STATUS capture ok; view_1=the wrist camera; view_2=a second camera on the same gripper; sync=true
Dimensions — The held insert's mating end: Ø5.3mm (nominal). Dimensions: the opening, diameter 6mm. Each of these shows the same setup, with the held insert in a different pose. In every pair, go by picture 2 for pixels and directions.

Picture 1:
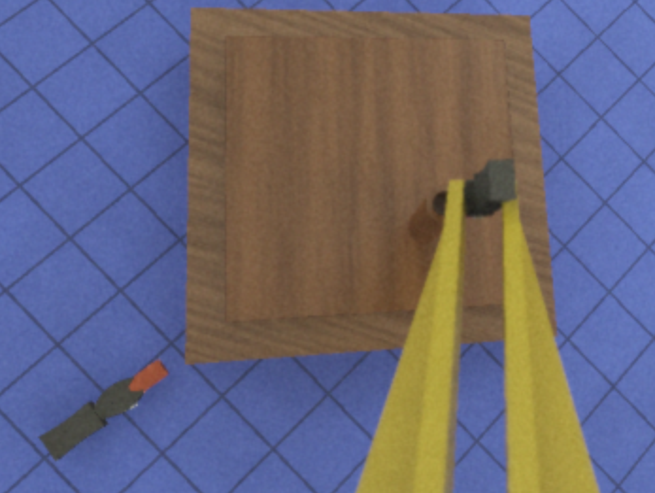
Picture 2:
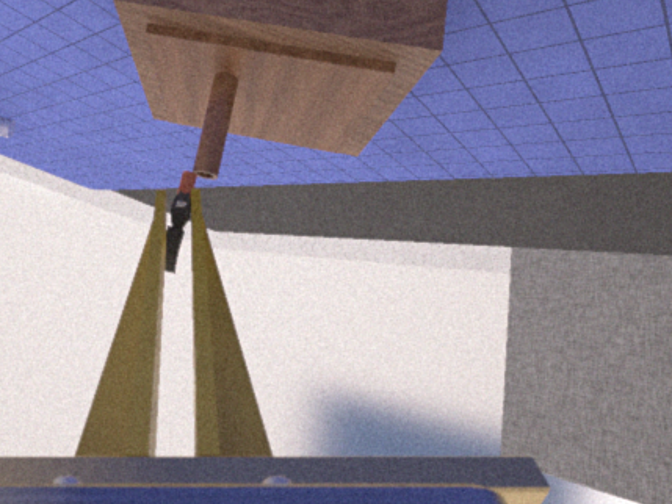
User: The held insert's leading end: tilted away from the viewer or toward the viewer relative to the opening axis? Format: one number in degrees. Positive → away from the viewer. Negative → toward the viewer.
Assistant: 0.3
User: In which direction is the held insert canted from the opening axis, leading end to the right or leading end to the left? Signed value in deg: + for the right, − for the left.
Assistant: 0.7
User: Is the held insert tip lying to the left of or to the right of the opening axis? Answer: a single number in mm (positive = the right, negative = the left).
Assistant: -5.2

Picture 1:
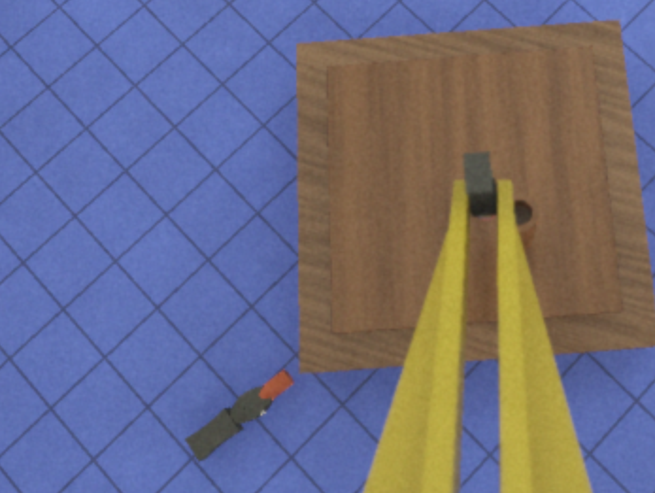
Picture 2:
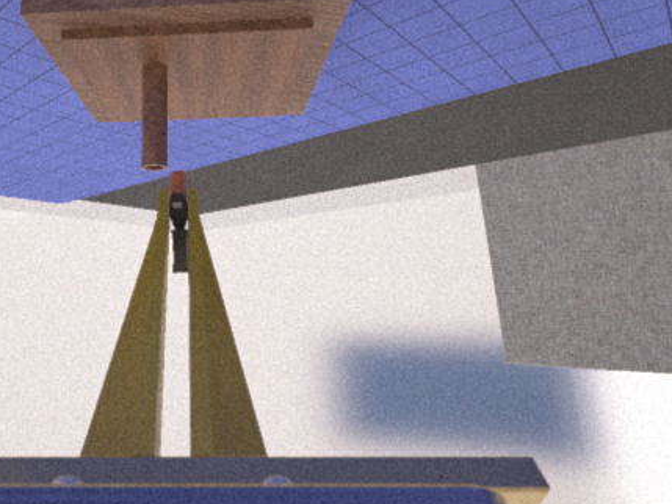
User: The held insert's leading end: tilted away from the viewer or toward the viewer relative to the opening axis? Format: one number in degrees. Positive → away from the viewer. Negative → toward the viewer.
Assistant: -1.4
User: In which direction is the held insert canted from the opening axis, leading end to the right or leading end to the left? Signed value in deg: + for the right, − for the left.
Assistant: -1.6
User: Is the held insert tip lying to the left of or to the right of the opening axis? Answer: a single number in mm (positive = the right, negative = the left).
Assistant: 7.8

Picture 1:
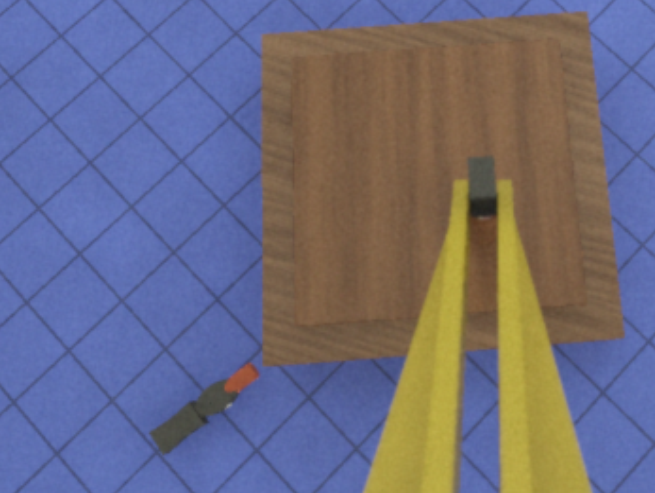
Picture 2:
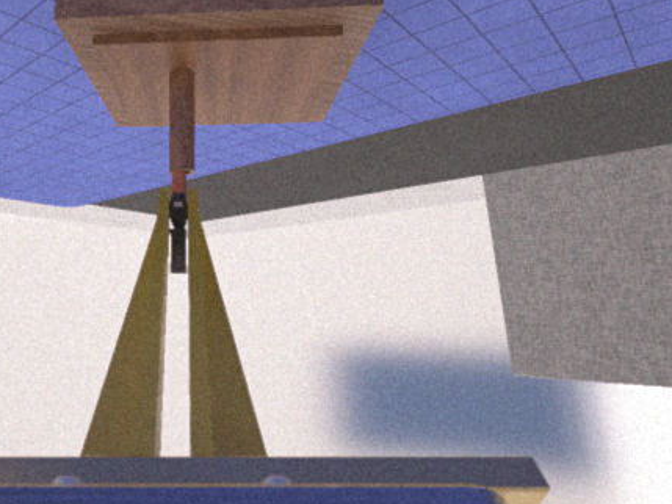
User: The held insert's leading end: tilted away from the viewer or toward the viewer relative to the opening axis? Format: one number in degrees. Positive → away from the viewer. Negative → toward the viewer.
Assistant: 0.0
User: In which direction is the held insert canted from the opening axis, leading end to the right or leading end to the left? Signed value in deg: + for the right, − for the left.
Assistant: 0.0
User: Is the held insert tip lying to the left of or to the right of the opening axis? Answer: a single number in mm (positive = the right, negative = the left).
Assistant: -1.0
